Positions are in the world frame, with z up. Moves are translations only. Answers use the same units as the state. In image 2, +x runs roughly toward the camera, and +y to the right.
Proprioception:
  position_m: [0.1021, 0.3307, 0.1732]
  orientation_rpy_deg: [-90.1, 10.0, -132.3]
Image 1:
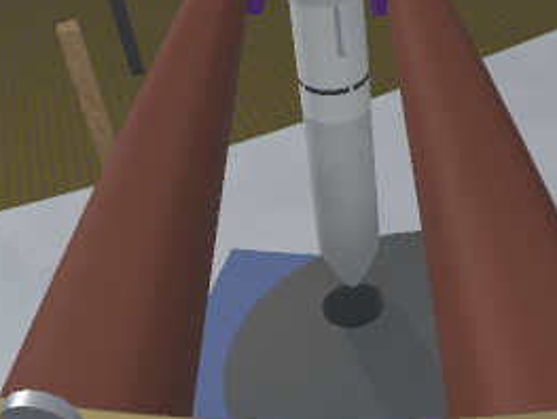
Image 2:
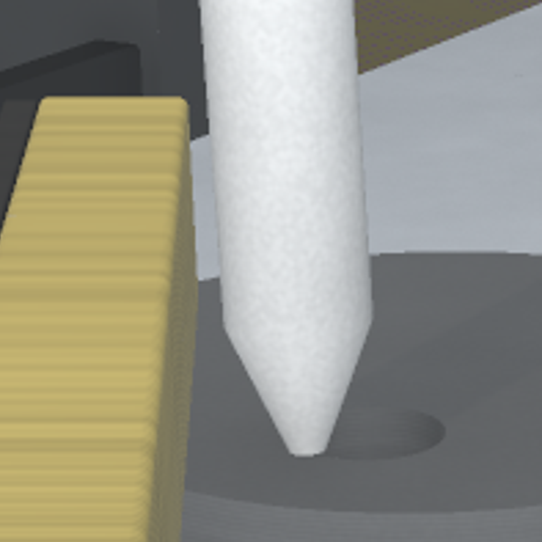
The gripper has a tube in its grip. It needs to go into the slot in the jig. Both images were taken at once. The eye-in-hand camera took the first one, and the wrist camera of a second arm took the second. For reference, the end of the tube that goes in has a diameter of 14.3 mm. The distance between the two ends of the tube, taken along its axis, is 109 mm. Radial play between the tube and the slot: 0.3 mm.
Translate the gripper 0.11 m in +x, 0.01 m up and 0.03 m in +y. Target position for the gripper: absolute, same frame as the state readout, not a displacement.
[0.2121, 0.3607, 0.1832]
